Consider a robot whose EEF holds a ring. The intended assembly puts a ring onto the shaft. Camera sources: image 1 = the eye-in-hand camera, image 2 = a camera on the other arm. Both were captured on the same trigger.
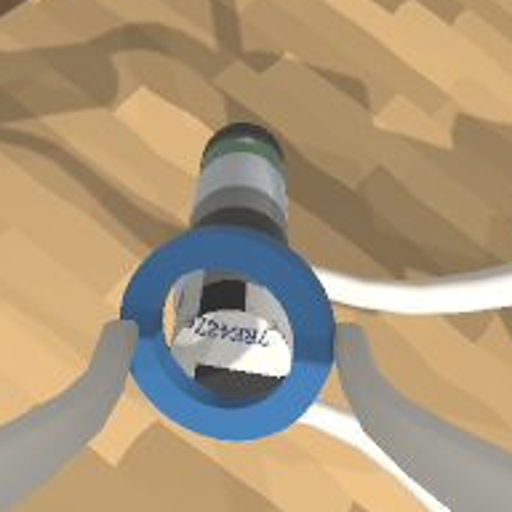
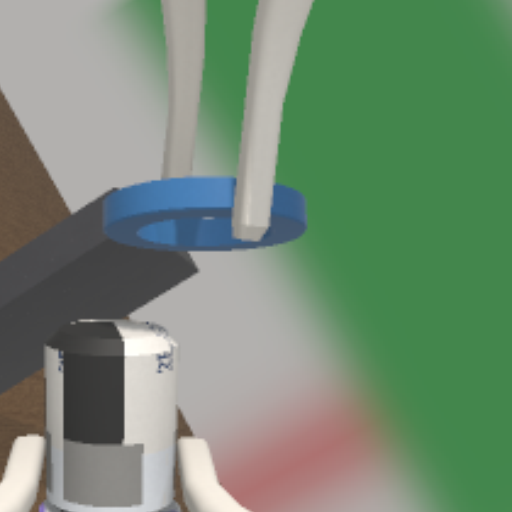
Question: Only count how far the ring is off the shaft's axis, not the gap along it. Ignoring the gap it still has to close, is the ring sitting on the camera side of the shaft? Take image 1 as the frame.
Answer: Yes
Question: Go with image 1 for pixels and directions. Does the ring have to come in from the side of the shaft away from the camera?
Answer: No
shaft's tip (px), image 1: [229, 373]
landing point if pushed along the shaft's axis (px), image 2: [202, 326]
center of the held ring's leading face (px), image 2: [205, 232]
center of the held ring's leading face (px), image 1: [231, 329]
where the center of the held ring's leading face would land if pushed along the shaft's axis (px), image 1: [233, 290]
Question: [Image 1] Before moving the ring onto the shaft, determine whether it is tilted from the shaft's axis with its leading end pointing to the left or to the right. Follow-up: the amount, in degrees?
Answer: 16° right
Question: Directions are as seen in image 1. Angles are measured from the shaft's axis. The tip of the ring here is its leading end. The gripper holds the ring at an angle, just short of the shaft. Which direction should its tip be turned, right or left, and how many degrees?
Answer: Left, 16 degrees
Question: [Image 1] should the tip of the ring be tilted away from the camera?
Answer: no
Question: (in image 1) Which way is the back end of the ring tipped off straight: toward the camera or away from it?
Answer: The back end is tipped toward the camera.
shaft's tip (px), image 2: [112, 328]
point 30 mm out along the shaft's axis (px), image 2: [114, 118]
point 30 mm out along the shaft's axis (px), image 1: [222, 478]
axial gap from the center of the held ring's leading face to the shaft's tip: 14 mm
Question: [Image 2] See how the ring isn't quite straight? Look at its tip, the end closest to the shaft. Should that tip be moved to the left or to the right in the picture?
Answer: Left
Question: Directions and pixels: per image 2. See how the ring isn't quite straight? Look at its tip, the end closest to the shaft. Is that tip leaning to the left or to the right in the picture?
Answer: Right
